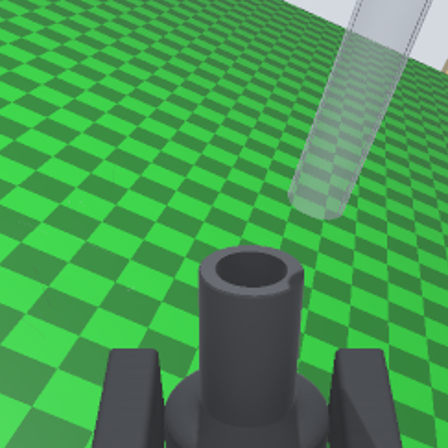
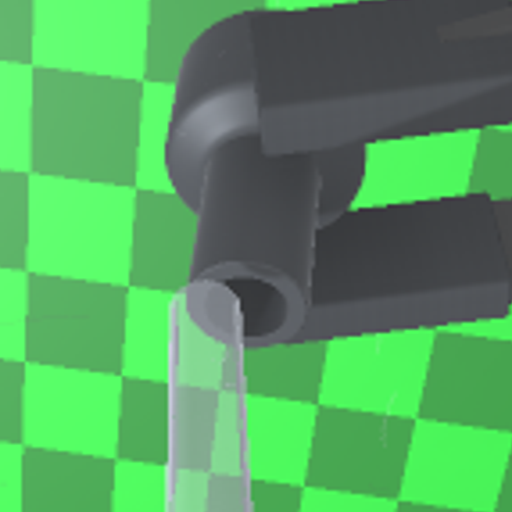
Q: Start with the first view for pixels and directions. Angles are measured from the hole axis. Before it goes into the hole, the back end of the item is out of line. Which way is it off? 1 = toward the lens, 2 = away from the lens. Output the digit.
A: 1
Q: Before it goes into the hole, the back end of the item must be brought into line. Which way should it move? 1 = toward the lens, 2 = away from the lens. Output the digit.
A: 2
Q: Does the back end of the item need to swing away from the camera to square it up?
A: Yes
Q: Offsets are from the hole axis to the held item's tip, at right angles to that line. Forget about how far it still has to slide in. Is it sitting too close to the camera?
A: No
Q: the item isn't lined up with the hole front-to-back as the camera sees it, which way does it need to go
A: forward, toward the camera
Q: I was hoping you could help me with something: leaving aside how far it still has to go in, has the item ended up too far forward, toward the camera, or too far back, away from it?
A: back
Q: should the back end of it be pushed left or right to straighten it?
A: left
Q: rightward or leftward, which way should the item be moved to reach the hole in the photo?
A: leftward
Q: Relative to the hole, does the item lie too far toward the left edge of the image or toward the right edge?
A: It lies too far toward the right edge.
